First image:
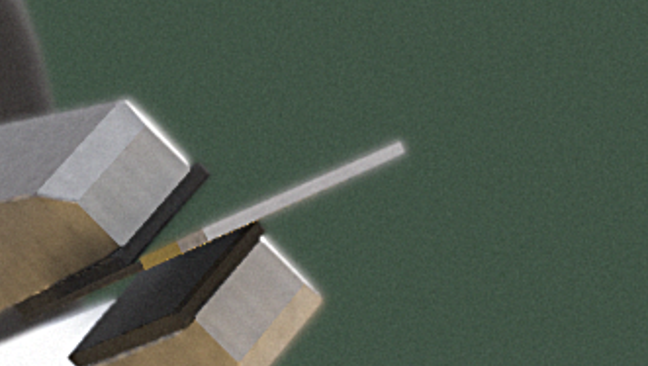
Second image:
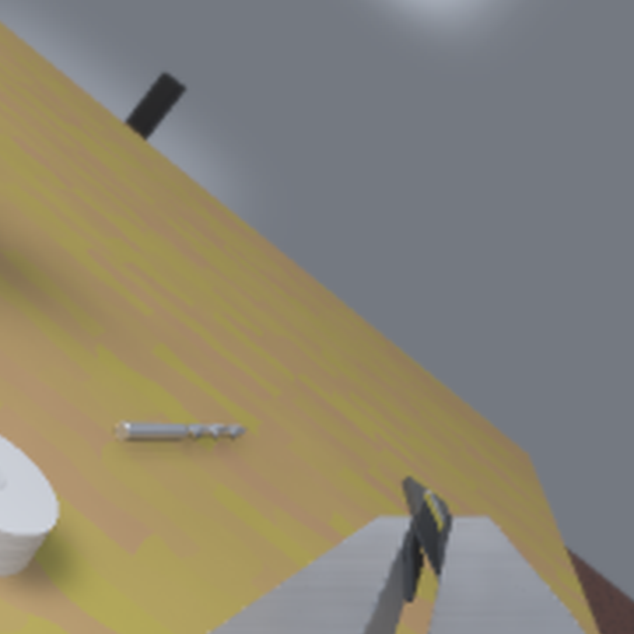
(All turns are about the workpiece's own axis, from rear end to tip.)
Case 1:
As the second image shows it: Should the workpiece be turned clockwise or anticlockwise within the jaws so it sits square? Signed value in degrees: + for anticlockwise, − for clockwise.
-23
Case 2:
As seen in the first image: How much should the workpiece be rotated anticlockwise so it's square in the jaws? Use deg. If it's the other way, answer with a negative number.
23
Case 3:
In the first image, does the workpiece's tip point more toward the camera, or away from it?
Toward
